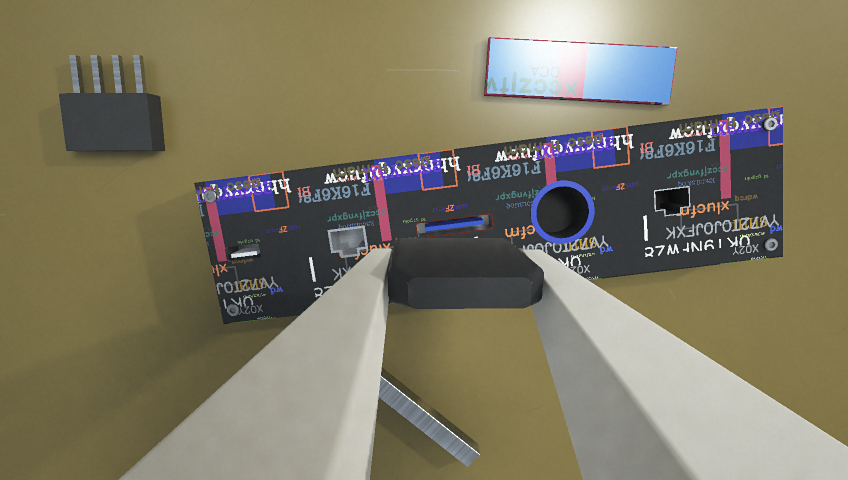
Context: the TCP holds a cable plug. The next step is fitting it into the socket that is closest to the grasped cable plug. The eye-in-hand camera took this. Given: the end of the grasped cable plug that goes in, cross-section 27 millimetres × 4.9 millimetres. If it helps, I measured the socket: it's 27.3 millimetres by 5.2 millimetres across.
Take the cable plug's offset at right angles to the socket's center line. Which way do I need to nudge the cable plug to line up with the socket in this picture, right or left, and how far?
Right, 3.5 mm
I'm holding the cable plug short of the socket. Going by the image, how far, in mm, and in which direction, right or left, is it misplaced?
3.5 mm, left
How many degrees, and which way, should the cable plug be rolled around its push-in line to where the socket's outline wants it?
8° counterclockwise.
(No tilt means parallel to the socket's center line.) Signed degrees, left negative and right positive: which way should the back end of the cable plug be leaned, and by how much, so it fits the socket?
-2°
